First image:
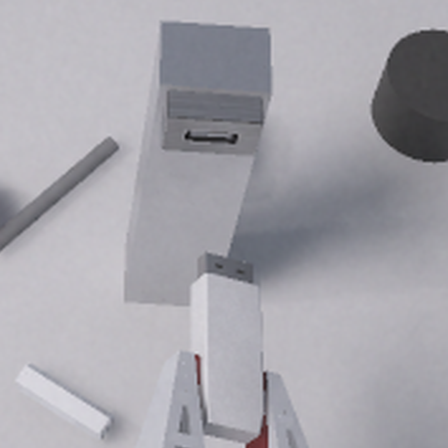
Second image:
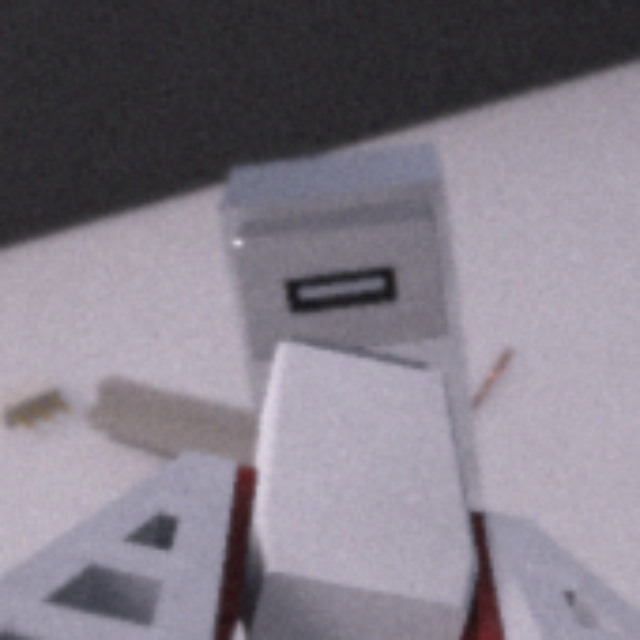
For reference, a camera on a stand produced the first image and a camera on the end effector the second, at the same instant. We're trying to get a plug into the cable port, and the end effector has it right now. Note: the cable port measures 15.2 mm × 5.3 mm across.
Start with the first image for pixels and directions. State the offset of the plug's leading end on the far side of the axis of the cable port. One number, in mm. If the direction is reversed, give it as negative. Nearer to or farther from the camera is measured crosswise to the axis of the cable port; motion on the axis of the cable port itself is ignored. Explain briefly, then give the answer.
The first image: leading end at (225, 261), cable port at (211, 137)
The second image: leading end at (353, 367), cable port at (341, 290)
Let g be the gap along the axis, d the offset away from the first image's camera, and s the offset to the right in the first image
s ≈ 3.4 mm
In the first image it looks 32.8 mm out along the axis: 0.84 g + 0.54 d = 32.8
In the second image it looks 7.9 mm out along the axis: 0.34 g + 0.9 d - 0.27 s = 7.9
Solving: g = 43.3 mm, d = -6.5 mm
Final answer: -6.5
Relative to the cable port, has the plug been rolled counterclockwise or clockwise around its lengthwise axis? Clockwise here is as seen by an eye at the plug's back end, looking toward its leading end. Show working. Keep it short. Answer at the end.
Across its leading end, its midline runs from (201, 254) to (249, 267)
Matched to the cable port, that would run from (198, 259) to (252, 263)
So it's rolled about 21° clockwise
Final answer: clockwise
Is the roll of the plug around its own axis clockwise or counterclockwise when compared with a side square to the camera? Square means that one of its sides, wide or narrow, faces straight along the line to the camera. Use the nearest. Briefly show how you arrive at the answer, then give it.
Across its leading end, its midline runs from (201, 254) to (249, 267)
Square to the camera, that would run from (198, 261) to (252, 261)
So it's rolled about 29° clockwise
Final answer: clockwise
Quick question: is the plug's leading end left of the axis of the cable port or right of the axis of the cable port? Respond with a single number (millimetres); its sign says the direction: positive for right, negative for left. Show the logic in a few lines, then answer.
Leading end at (225, 261), cable port at (211, 137)
Gap along the axis ≈ 43.3 mm
Pushed straight in, it lands at (223, 124)
Its miss has a component of 12.1 px right
Scale that way ≈ 3.52 px/mm
Offset = 12.1 / 3.52 = 3.4 mm
Final answer: 3.4
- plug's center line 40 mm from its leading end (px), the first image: (227, 405)
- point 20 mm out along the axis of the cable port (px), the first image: (211, 197)
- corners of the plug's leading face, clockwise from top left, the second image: (289, 332), (427, 361), (416, 400), (280, 372)
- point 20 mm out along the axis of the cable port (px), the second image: (340, 346)
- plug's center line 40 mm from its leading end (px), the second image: (356, 578)
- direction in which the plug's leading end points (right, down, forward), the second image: [0.00, -0.25, 0.97]
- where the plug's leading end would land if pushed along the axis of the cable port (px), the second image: (352, 239)
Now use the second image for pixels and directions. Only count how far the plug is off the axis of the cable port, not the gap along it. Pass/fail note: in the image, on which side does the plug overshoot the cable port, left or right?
Right
